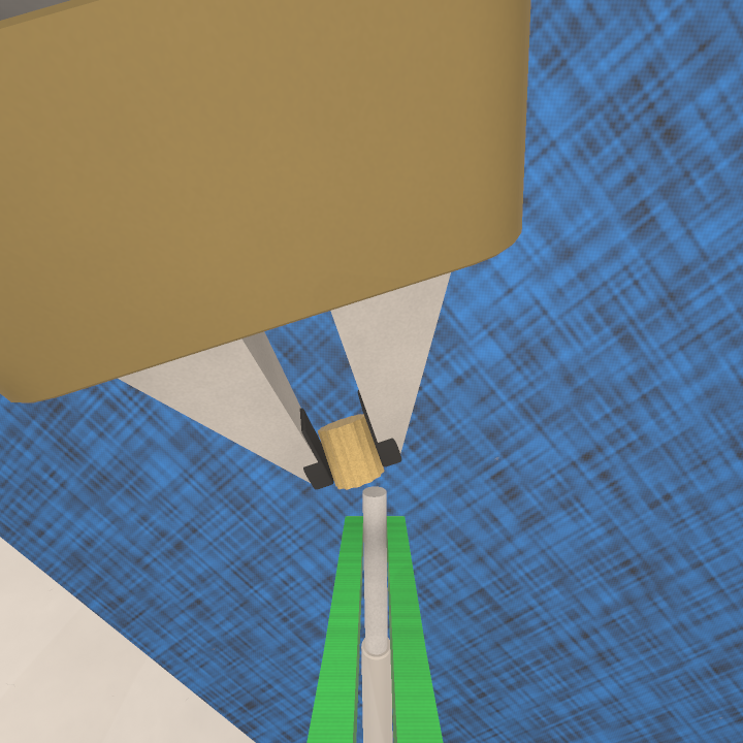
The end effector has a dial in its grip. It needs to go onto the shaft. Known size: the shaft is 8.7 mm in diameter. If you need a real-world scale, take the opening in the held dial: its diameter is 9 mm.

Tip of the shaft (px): (374, 491)
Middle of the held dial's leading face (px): (360, 477)
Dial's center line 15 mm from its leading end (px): (347, 438)
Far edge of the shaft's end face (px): (374, 486)
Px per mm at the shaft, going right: 2.7
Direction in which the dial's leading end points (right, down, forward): [0.31, 0.95, 0.04]
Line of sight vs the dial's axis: 73°
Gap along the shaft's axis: 5 mm
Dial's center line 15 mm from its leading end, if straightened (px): (359, 437)
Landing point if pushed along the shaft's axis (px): (360, 491)
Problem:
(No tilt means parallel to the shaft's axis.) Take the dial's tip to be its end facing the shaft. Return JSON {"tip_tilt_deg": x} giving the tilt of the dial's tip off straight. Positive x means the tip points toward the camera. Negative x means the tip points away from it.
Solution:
{"tip_tilt_deg": 5}
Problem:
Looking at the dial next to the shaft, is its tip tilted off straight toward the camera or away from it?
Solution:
Its tip is tilted off toward the camera.
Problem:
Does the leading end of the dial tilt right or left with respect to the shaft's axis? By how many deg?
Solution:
Right, 17°
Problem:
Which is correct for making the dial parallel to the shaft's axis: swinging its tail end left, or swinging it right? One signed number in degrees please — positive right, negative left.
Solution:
17
